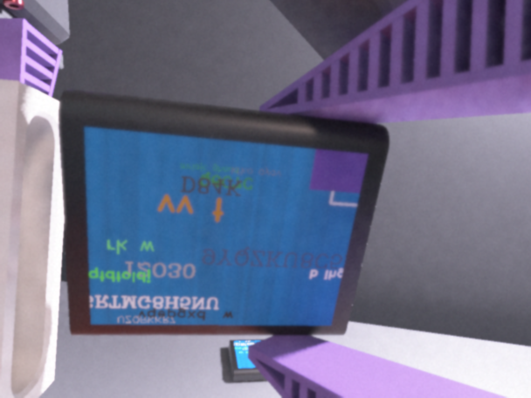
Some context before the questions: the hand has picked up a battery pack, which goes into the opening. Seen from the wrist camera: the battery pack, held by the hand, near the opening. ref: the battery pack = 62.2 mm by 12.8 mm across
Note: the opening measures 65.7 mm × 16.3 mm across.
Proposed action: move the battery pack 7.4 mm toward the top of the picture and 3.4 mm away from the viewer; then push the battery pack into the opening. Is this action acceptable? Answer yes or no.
No. That move goes the wrong way. Tilt the battery pack's rear end 2.2 degrees toward the viewer, pivoting on its leading end. Twist it 19.4 degrees clockwise, as seen from its rear end. Shift the battery pack 7.4 mm toward the bottom of the picture and 3.4 mm away from the viewer. Then push it straight in.
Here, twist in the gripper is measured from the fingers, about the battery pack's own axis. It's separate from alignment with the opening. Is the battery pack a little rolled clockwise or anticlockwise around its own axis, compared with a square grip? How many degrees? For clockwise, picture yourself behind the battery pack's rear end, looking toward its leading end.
19.5 degrees anticlockwise
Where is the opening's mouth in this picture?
(38, 251)
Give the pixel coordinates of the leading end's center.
(74, 221)
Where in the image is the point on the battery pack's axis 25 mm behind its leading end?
(181, 227)
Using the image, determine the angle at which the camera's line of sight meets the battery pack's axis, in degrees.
72.3
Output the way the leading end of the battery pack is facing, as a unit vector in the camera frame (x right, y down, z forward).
[-0.98, -0.07, -0.18]
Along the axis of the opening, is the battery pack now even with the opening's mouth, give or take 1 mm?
no
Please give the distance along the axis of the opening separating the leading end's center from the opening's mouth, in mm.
8.5
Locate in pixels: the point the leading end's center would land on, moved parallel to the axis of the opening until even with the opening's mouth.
(36, 220)
